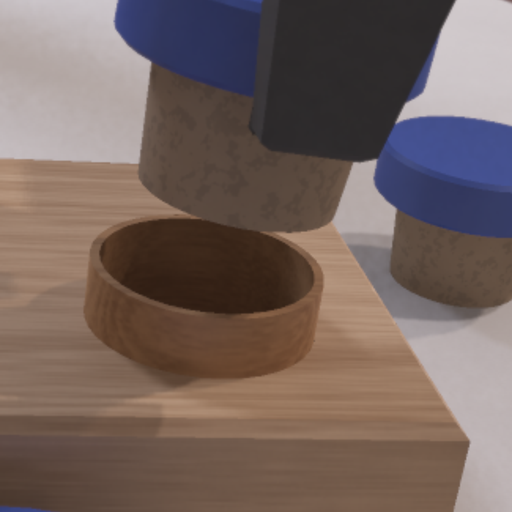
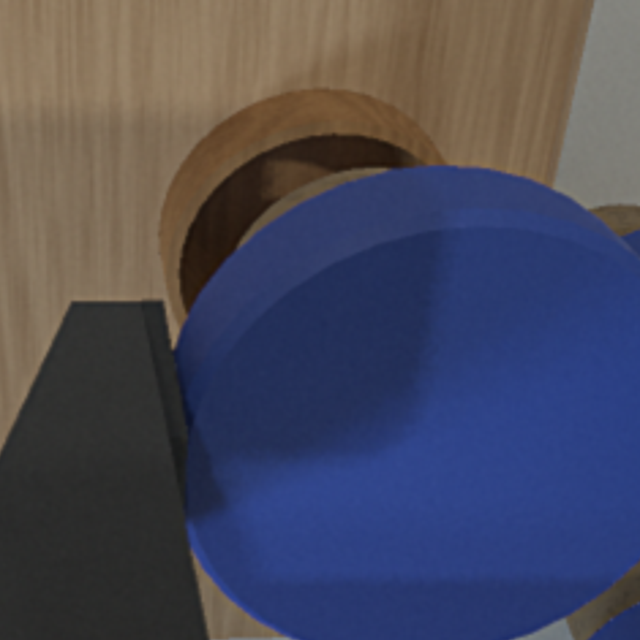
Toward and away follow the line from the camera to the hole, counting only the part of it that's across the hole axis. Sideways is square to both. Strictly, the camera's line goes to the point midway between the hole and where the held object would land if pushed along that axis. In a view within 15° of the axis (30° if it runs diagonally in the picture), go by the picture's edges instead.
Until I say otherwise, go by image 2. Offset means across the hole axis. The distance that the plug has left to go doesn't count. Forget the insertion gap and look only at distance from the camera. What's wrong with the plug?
Too close to the camera.
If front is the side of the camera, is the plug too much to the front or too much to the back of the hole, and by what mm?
Too much to the front, 1.6 mm.
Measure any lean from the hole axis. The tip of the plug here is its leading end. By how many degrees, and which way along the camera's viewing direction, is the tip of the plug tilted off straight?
5° away from the camera
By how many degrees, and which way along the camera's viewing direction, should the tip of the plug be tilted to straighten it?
5° toward the camera
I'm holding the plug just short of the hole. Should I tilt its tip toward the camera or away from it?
Toward the camera.
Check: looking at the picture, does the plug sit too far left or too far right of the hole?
Too far right
